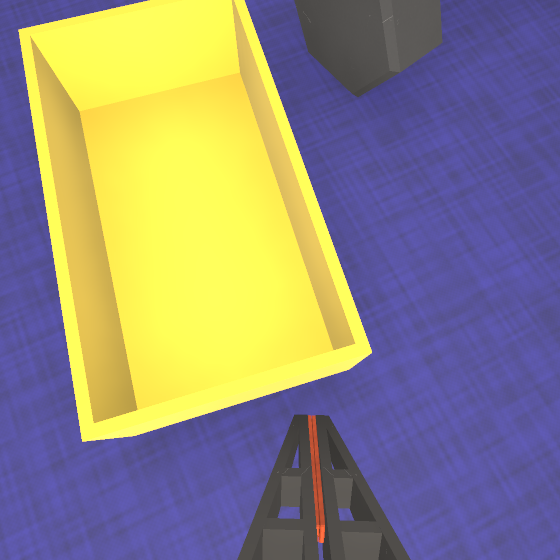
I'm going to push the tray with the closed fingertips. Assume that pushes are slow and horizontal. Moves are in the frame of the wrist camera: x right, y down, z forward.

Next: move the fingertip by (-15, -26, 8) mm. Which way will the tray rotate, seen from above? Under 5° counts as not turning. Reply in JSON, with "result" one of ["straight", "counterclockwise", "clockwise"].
{"result": "straight"}

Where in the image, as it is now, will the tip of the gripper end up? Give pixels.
(268, 343)
